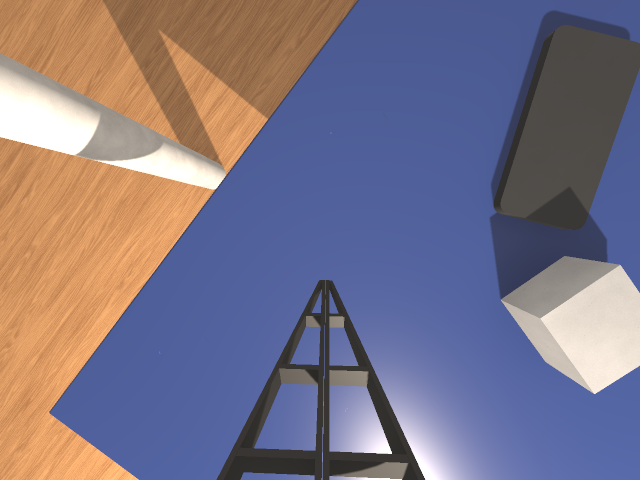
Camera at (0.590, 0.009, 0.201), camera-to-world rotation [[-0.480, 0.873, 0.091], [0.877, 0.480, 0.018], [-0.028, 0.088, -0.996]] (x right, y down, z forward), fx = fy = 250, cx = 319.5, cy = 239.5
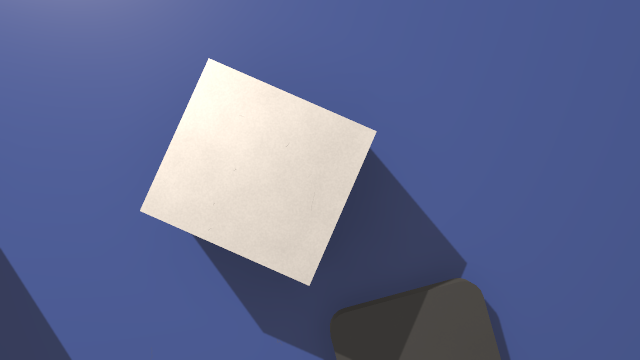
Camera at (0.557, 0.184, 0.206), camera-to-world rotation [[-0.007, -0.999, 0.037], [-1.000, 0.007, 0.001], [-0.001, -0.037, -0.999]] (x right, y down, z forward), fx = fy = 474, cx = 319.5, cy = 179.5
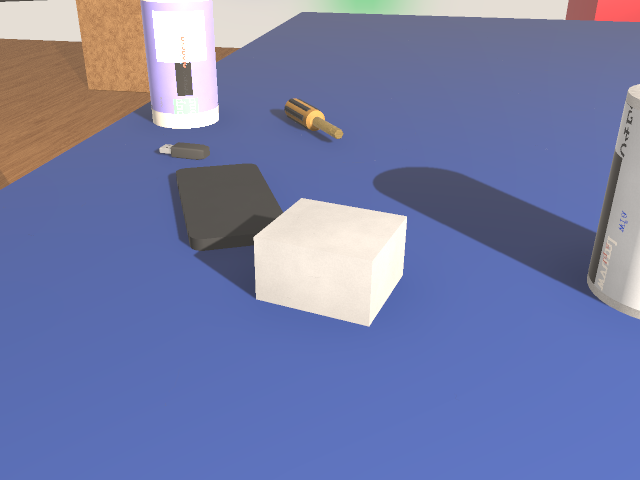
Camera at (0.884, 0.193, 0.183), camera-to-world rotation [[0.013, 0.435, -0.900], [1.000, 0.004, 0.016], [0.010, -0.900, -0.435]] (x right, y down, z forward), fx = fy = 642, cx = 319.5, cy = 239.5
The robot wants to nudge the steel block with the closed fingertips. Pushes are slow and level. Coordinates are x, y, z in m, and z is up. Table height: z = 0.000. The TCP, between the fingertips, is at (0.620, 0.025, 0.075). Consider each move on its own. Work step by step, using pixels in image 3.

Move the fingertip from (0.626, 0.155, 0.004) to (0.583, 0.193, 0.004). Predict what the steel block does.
Center of mass: (332, 257)
Path: (230, 340) to (308, 294)
The line of the push goes through the center of mass.
That leaves almost no lever to turn it.
Answer: It slides along with almost no turn.

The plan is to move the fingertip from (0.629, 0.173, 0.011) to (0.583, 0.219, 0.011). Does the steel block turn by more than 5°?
Center of mass: (332, 257)
Path: (267, 332) to (356, 283)
Looking along the push, its line passes 0.020 m right of the center of mass.
Pushing on the right turns it counterclockwise.
Answer: Yes

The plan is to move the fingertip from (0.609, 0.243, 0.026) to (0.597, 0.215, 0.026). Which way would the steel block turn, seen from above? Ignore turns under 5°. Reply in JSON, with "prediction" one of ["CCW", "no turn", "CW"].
Center of mass: (332, 257)
Path: (409, 283) to (351, 271)
Looking along the push, its line passes 0.024 m left of the center of mass.
Pushing on the left turns it clockwise.
Answer: {"prediction": "CW"}

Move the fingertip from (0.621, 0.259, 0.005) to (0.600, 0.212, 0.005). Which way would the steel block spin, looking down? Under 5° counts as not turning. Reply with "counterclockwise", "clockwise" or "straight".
Center of mass: (332, 257)
Path: (442, 332) to (345, 309)
Looking along the push, its line passes 0.028 m left of the center of mass.
Pushing on the left turns it clockwise.
Answer: clockwise
